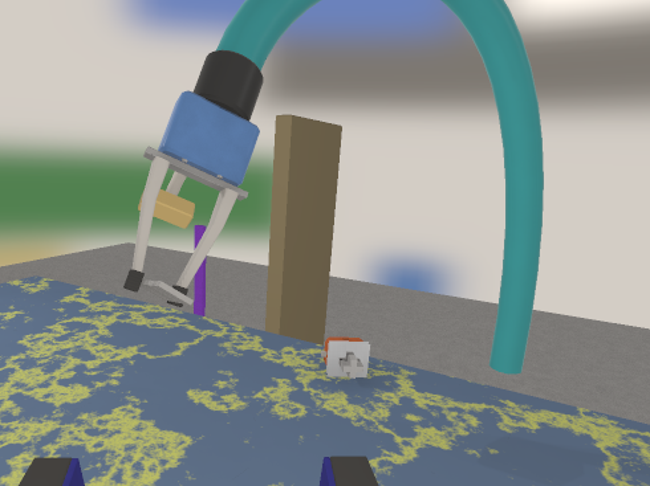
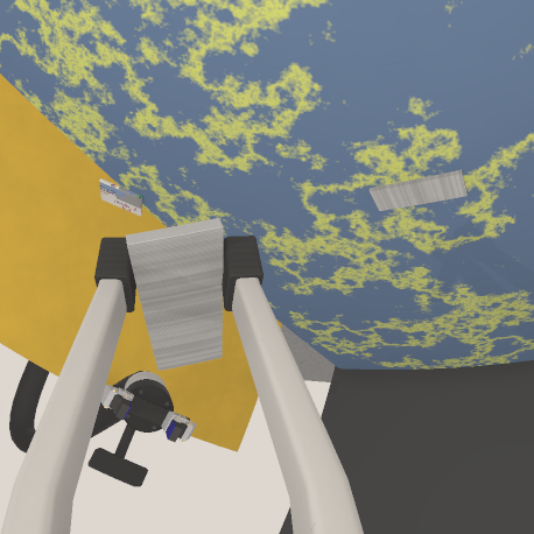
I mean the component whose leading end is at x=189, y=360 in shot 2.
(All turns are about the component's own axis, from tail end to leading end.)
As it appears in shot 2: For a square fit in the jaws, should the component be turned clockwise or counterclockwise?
clockwise
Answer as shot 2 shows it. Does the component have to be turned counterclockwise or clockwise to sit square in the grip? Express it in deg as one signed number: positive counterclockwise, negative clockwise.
-10.7
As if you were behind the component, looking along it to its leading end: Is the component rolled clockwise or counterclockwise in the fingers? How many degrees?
counterclockwise, 10.7°
